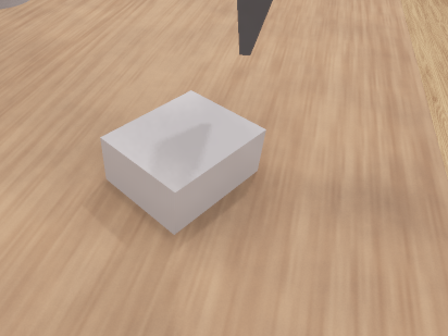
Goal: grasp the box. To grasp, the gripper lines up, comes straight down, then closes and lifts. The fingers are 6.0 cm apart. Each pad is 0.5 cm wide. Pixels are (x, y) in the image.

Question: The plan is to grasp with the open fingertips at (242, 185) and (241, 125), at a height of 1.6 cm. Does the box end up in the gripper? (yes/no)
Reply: no
